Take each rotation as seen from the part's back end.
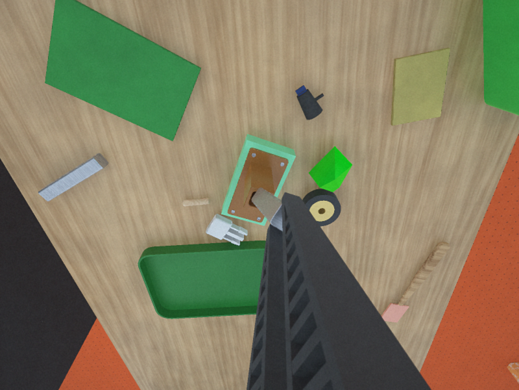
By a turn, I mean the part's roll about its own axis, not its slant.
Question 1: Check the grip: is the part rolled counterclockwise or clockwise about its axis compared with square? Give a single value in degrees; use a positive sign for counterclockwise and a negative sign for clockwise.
-17
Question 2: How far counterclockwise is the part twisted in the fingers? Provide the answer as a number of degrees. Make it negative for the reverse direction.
-17
